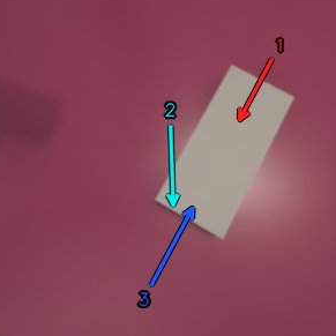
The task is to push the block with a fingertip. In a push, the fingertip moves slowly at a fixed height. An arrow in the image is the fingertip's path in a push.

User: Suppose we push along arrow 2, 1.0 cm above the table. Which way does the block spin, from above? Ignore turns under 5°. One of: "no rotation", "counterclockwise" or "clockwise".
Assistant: counterclockwise
